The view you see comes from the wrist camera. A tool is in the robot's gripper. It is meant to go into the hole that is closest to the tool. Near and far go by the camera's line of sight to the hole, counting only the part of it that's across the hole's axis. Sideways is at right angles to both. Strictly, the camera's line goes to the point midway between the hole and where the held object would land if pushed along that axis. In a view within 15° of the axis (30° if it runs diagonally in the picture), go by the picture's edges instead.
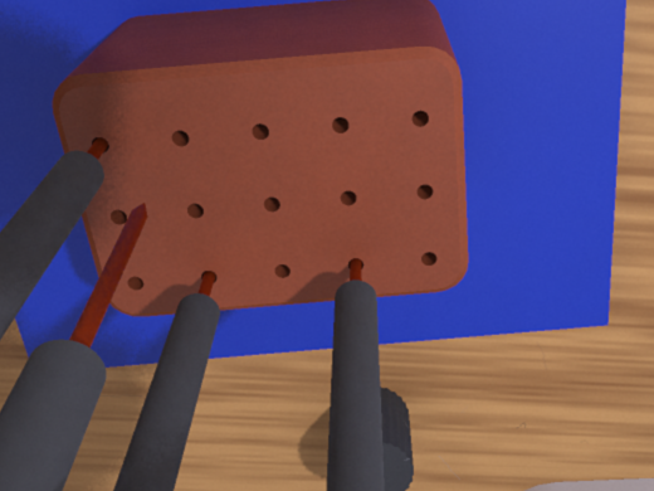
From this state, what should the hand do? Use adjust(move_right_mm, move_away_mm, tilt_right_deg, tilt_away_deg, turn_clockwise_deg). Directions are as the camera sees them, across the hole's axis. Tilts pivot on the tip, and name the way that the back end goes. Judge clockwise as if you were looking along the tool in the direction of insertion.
adjust(0.4, 4.7, -1, -2, 0)
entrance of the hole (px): x=180, y=138
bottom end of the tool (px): x=144, y=203
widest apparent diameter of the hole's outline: 18 px
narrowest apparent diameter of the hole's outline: 16 px
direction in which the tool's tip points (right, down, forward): [-0.05, -0.51, 0.86]
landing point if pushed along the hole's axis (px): x=190, y=114
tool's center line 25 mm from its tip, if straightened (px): x=94, y=300
